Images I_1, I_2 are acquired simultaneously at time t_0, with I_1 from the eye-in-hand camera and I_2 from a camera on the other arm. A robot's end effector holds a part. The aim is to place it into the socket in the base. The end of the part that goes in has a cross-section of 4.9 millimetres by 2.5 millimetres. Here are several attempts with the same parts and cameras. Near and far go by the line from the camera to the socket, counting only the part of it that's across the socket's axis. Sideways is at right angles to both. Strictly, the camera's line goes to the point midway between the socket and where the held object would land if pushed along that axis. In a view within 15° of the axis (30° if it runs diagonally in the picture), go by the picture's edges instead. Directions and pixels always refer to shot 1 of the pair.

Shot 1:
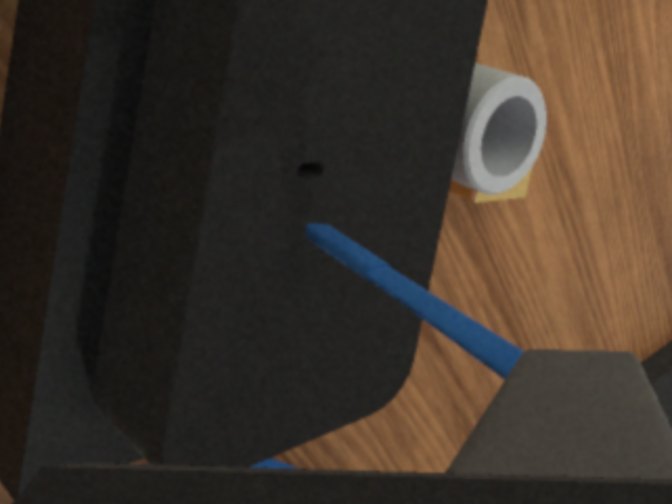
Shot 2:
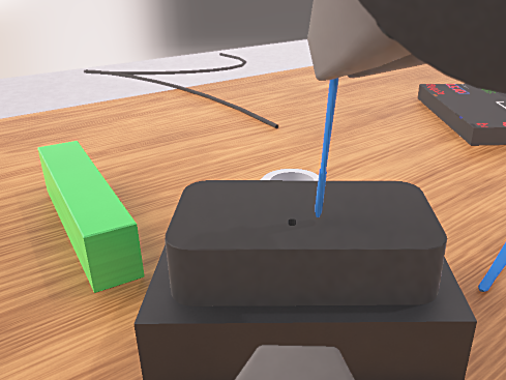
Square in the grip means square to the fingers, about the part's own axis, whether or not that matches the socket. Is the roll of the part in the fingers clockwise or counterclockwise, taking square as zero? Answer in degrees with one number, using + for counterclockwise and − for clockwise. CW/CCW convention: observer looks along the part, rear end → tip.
-22.8

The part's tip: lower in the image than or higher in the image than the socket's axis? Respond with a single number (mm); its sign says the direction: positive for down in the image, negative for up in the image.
8

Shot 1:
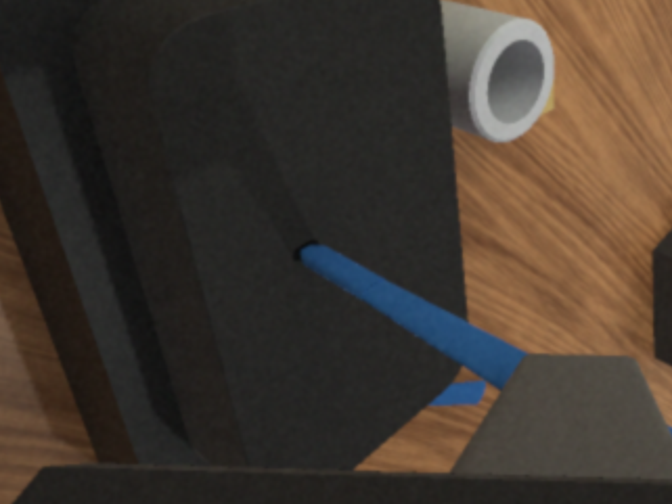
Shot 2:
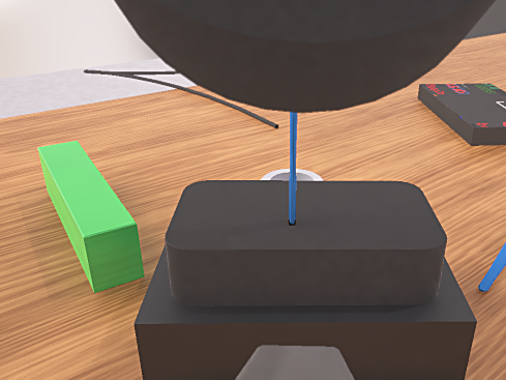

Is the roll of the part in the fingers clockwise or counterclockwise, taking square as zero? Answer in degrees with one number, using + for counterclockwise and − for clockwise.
0.0

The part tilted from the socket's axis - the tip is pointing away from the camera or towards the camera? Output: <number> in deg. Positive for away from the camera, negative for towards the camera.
0.0

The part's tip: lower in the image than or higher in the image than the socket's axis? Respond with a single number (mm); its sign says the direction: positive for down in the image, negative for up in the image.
0

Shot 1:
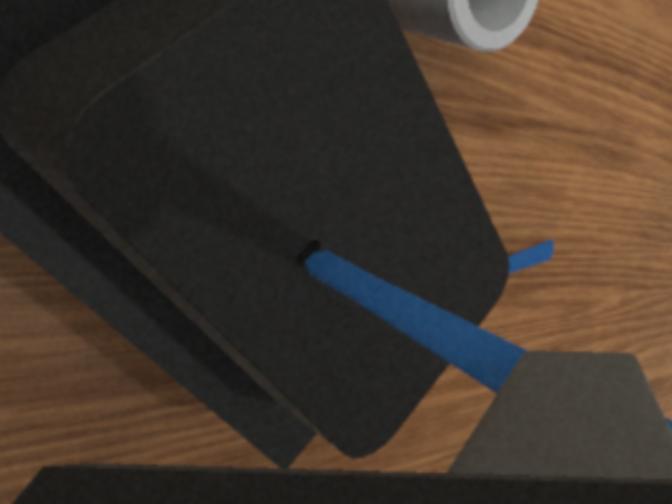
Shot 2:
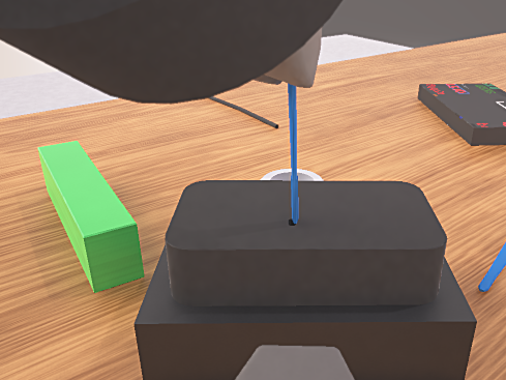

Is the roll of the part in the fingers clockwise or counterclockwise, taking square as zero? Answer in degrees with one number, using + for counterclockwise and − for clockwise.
20.4

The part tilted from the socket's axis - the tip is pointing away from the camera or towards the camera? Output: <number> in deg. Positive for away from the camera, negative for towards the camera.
1.9

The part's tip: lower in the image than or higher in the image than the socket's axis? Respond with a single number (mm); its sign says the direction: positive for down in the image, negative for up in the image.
0
